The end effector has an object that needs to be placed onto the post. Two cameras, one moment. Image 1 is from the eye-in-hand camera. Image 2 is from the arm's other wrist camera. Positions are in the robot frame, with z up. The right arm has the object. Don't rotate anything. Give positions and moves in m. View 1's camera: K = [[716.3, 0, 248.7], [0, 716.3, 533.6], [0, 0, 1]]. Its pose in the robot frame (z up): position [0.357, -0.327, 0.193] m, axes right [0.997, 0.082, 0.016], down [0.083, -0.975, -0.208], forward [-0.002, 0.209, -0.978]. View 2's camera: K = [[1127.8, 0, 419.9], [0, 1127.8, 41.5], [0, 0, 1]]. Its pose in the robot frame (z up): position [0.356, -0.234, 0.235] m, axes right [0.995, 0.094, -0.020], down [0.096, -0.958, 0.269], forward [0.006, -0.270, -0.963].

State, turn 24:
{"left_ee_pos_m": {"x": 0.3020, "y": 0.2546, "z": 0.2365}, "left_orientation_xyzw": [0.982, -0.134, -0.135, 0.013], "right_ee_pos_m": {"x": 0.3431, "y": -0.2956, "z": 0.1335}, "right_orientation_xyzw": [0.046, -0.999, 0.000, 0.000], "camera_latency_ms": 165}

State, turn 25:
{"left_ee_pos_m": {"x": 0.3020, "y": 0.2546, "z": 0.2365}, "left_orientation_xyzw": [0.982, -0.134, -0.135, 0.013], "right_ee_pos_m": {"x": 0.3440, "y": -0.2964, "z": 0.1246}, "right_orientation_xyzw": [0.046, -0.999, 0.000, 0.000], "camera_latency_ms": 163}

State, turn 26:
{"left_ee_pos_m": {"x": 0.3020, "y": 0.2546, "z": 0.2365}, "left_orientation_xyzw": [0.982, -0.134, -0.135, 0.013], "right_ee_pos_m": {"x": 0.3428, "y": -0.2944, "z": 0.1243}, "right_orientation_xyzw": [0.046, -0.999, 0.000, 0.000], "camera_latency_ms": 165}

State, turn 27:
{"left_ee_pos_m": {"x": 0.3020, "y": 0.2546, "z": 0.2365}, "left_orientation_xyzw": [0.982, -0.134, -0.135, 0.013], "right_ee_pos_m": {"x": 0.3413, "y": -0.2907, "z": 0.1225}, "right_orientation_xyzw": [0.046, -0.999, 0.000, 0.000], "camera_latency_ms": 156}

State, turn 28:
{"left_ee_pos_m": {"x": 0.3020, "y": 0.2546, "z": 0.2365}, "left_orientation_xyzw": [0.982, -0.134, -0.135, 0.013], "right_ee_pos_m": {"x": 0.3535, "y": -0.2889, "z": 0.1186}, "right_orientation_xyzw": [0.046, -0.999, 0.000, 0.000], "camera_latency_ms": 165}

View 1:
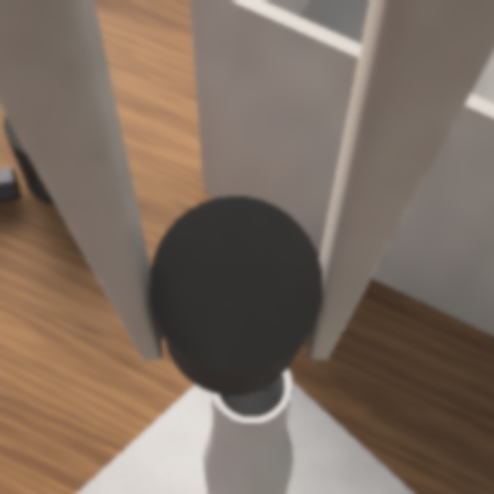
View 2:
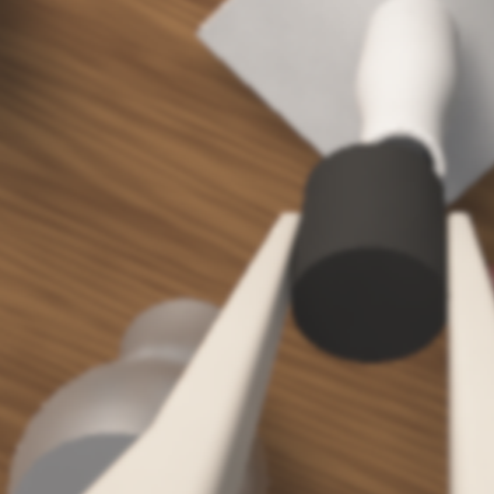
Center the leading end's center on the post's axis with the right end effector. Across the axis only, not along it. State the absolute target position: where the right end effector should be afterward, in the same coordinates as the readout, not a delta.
{"x": 0.3561, "y": -0.2904, "z": 0.1186}
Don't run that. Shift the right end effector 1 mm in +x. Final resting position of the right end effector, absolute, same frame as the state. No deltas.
{"x": 0.3545, "y": -0.2889, "z": 0.1186}
